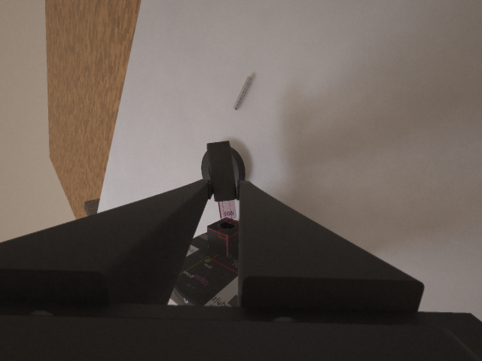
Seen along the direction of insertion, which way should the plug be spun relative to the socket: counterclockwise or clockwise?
It should be spun clockwise.
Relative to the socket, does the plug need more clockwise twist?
Yes.
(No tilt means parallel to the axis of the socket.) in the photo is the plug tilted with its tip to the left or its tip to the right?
right
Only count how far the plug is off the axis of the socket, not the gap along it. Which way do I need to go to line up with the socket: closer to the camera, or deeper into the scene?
Closer to the camera.
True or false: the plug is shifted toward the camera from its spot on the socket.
False
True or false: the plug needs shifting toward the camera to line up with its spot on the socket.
True
